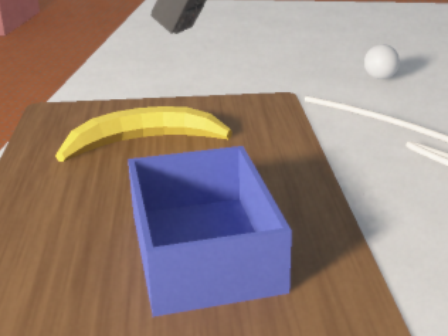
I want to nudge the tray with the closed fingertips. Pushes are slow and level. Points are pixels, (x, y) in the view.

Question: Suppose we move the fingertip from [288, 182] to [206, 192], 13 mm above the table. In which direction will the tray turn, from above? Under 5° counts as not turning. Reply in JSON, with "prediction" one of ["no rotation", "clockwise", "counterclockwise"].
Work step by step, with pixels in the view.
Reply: In the view, it goes mostly left.
The center of mass is at [203, 228]. Projected to the push's height, it's at [203, 234].
The push's line passes above the center of mass.
Pushing left, above the center of mass, turns it counterclockwise.
Answer: {"prediction": "counterclockwise"}
